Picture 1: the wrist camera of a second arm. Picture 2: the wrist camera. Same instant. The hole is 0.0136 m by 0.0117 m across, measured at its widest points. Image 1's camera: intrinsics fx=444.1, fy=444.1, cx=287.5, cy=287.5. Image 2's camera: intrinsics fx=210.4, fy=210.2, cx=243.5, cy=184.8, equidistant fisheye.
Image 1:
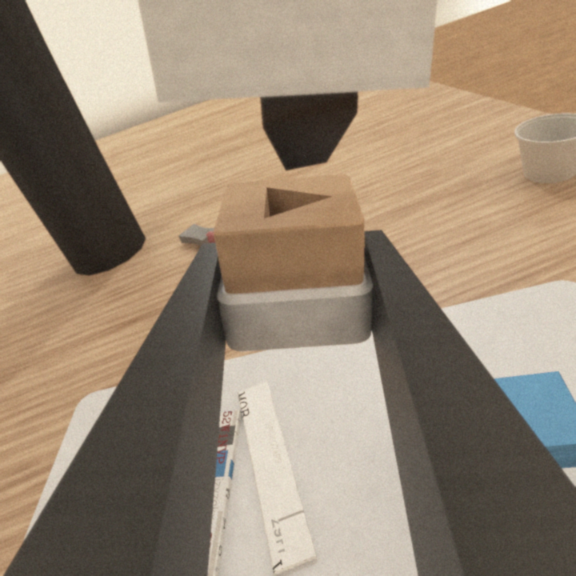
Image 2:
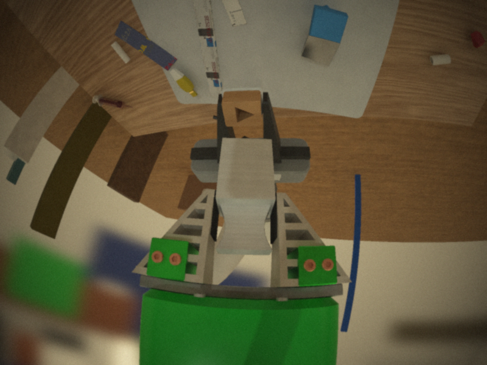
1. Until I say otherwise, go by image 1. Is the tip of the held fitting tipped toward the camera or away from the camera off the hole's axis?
Toward

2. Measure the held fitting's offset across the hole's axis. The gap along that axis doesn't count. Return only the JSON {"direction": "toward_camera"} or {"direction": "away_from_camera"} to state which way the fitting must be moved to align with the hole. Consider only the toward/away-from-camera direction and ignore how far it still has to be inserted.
{"direction": "away_from_camera"}

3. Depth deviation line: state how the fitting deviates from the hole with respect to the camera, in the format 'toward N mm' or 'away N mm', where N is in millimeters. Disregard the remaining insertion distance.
toward 12 mm

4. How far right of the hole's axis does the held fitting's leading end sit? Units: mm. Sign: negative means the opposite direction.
+2

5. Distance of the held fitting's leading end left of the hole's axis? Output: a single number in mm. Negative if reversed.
-2

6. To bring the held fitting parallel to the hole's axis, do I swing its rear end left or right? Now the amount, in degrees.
1 deg left

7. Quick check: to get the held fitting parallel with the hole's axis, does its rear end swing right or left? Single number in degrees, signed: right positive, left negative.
-1

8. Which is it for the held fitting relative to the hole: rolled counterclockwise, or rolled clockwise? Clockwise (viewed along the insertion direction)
Clockwise

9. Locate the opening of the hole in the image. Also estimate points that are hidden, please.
[287, 200]

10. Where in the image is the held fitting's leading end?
[300, 163]

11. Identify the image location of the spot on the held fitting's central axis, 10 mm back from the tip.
[296, 84]

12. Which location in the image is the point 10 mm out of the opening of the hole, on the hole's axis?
[282, 141]

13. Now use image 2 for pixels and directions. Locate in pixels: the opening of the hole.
[242, 114]

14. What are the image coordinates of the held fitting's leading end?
[246, 139]

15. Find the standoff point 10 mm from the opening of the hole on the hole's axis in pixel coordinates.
[241, 126]

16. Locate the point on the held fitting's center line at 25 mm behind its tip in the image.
[246, 170]

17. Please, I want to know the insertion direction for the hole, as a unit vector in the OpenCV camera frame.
[0.04, -0.88, 0.47]

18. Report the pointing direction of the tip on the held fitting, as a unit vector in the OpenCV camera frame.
[0.03, -0.86, 0.51]

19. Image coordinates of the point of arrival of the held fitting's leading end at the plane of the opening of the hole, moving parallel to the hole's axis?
[247, 127]

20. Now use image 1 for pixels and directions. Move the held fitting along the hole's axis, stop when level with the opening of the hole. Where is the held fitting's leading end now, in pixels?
[305, 230]

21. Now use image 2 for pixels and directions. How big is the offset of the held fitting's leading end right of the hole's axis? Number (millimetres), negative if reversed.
+4

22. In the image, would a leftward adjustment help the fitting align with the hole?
Yes

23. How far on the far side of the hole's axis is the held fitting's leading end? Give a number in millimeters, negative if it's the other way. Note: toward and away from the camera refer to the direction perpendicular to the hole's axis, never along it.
+12
